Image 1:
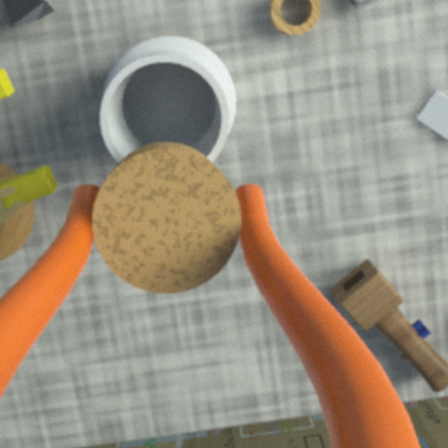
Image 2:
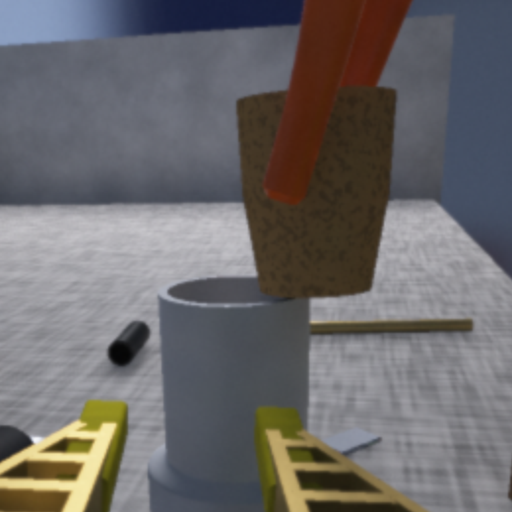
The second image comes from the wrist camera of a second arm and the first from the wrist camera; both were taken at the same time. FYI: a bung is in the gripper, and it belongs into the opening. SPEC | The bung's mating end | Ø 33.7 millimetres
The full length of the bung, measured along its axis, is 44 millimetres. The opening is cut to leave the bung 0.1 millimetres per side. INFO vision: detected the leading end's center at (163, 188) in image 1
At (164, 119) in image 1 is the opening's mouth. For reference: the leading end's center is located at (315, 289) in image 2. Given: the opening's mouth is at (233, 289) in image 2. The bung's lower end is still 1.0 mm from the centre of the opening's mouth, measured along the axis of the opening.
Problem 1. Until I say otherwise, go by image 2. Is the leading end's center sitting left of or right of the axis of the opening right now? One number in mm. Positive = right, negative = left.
20
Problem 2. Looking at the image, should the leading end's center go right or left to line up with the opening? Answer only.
Left
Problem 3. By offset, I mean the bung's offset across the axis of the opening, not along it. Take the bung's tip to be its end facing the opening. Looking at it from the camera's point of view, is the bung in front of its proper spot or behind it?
front
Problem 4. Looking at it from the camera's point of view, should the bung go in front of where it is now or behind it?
behind
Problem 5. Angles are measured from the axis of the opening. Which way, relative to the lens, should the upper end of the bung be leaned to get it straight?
Toward the lens
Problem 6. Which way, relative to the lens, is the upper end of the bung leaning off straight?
Away from the lens
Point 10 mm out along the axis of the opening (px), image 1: (163, 123)
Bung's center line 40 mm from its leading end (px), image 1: (166, 219)
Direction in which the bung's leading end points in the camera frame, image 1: [-0.05, -0.18, 0.98]
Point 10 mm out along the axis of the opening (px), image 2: (233, 249)
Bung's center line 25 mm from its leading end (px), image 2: (315, 182)
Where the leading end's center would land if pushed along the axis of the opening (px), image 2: (315, 293)
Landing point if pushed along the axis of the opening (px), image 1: (164, 188)
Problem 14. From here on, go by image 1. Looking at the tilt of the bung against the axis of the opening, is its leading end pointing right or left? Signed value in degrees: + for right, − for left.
-3
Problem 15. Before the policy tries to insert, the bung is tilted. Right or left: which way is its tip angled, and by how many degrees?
Left, 3 degrees
